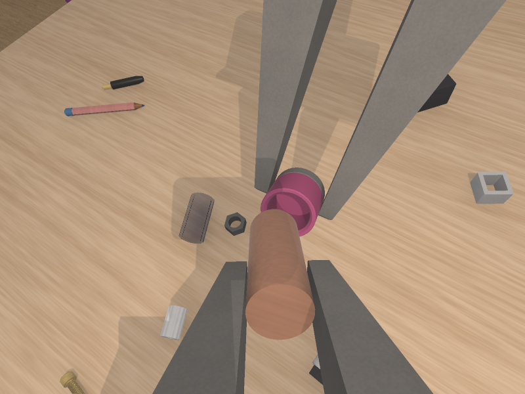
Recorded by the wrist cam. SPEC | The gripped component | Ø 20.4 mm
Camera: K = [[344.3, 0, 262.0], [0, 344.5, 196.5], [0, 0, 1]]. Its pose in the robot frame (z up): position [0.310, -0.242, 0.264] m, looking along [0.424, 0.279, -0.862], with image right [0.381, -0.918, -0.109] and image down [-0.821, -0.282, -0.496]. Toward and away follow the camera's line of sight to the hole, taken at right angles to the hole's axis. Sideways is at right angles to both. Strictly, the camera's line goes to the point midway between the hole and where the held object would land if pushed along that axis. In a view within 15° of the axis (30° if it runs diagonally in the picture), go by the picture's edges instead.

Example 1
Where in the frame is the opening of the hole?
x=287, y=214

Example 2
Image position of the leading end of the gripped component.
x=273, y=230

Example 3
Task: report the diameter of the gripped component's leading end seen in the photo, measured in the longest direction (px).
48

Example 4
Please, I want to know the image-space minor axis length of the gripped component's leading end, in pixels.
42

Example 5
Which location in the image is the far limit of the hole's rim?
x=279, y=229

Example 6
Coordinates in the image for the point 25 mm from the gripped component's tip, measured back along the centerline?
x=276, y=263

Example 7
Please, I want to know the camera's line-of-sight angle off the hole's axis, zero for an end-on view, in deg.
36

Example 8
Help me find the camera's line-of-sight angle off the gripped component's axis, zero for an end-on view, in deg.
28

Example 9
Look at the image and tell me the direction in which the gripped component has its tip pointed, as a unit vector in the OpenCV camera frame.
[-0.01, -0.38, 0.92]

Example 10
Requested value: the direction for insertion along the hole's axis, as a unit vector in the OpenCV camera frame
[0.33, -0.47, 0.82]

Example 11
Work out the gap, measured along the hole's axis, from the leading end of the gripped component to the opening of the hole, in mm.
15.1

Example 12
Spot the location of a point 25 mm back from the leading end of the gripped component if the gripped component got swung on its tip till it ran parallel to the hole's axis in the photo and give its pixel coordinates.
x=253, y=268

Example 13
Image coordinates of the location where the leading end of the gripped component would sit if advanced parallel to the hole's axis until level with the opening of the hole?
x=283, y=212

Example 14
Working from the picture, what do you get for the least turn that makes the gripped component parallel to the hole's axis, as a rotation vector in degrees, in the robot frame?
[-9, -10, -16]

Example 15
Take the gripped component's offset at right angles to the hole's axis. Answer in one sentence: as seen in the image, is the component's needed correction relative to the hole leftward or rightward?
Its needed correction is rightward.

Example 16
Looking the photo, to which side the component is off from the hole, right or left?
Left

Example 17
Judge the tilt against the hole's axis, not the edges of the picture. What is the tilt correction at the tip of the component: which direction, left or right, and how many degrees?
Right, 15°

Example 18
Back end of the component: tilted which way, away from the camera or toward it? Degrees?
Toward the camera, 15°

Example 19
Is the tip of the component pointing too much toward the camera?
No

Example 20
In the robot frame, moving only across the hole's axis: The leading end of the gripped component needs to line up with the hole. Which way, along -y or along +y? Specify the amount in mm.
1.8 mm -y

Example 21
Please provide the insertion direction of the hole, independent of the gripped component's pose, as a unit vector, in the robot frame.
[0.86, 0.06, -0.50]
